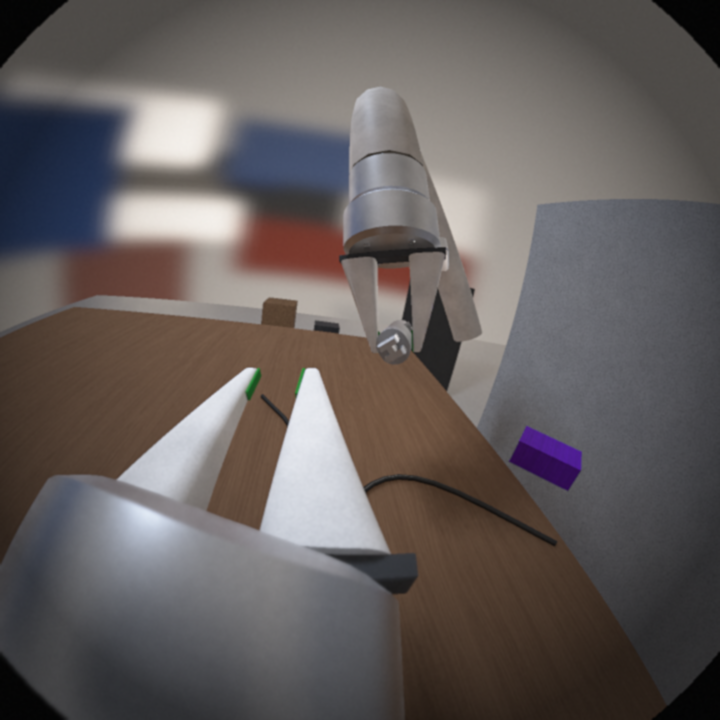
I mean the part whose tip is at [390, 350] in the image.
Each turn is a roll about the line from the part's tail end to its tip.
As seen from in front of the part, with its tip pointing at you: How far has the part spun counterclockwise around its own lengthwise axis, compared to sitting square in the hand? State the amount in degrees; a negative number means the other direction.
28

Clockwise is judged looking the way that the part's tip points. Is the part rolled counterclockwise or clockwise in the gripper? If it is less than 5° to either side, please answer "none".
Clockwise

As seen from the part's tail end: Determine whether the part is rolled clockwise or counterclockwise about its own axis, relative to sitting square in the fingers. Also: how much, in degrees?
28° clockwise

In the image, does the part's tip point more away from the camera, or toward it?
Toward

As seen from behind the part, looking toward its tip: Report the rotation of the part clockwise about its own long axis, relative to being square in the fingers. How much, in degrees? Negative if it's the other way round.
28
